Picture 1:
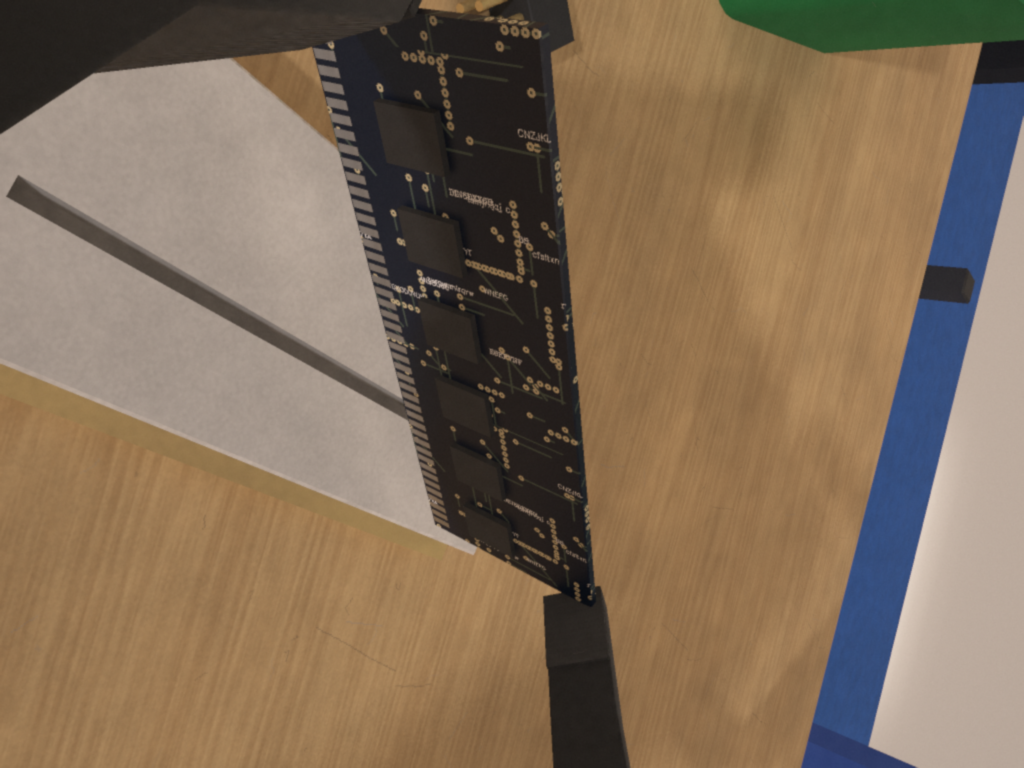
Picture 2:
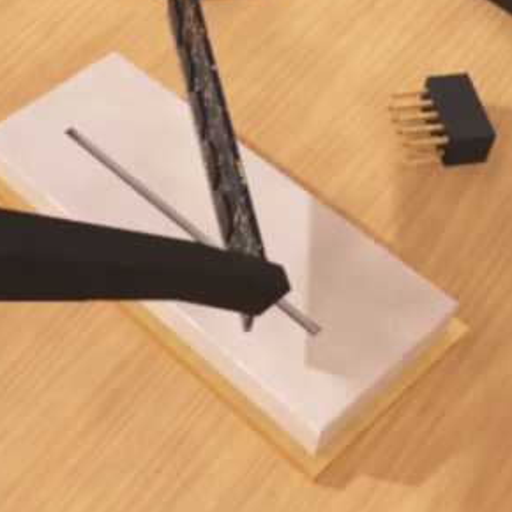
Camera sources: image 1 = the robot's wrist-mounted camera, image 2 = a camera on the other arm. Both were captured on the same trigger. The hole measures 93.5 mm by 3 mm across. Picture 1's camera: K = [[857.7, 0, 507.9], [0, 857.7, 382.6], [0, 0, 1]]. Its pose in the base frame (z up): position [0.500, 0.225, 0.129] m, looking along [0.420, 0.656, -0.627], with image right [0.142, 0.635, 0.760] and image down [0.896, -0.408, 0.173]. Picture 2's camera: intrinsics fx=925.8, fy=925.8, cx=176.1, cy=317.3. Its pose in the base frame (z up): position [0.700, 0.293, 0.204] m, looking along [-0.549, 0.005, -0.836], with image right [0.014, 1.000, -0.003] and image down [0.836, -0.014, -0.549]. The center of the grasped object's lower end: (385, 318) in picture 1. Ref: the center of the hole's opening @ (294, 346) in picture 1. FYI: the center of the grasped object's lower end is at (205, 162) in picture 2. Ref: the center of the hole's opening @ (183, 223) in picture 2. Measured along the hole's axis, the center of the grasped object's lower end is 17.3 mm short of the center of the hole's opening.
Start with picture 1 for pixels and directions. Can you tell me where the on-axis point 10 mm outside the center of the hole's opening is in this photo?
(333, 356)
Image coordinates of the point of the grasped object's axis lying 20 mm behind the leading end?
(489, 359)
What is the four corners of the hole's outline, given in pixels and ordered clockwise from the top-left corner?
(26, 179), (462, 433), (456, 447), (13, 201)
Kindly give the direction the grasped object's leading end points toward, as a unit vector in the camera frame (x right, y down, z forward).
[-0.79, -0.32, 0.52]
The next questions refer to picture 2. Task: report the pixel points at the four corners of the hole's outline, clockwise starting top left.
(65, 134), (74, 128), (319, 327), (311, 334)
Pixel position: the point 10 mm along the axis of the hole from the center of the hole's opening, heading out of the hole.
(183, 198)
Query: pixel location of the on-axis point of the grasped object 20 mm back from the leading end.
(211, 115)
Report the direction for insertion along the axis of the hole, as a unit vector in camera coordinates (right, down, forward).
[0.00, 0.55, 0.84]
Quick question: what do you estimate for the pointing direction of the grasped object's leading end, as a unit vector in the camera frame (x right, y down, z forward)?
[-0.03, 0.39, 0.92]
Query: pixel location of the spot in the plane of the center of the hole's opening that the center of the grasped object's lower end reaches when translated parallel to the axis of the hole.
(204, 208)
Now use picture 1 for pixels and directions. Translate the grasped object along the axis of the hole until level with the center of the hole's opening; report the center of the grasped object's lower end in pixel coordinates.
(314, 305)
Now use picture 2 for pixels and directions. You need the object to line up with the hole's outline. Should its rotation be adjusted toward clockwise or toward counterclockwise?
It should be adjusted toward counterclockwise.
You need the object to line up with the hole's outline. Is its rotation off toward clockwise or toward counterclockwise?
It's off toward clockwise.
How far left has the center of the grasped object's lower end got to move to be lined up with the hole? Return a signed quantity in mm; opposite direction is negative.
5
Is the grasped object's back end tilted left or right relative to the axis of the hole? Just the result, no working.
Right
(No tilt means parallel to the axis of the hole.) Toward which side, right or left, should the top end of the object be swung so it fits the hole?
left
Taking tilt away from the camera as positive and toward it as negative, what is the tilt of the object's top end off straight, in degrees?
-10°
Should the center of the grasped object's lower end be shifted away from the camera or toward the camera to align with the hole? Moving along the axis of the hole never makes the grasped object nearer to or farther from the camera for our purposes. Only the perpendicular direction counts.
Toward
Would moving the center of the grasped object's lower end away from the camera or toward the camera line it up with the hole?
Toward
